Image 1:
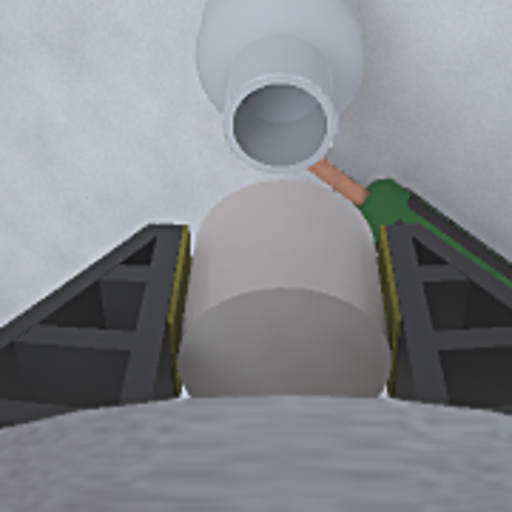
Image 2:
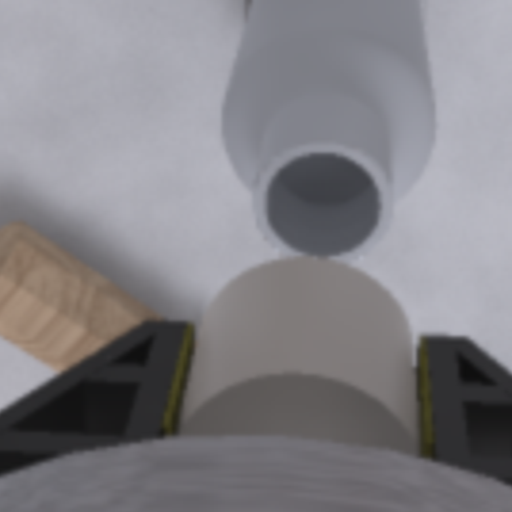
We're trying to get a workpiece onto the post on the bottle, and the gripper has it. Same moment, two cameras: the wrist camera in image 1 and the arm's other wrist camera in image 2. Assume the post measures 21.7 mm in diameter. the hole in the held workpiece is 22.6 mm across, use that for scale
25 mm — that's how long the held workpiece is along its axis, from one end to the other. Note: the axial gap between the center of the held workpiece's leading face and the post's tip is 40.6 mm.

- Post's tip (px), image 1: [279, 126]
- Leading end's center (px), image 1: [284, 253]
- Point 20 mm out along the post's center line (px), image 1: [279, 181]
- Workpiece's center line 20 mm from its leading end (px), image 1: [284, 343]
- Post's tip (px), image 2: [322, 205]
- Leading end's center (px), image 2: [305, 350]
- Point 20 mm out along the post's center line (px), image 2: [318, 269]
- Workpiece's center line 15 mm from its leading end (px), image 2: [300, 423]
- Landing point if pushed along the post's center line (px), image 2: [317, 205]
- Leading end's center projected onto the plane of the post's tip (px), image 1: [284, 126]
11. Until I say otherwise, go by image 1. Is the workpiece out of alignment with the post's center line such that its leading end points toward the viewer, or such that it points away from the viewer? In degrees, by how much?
0°
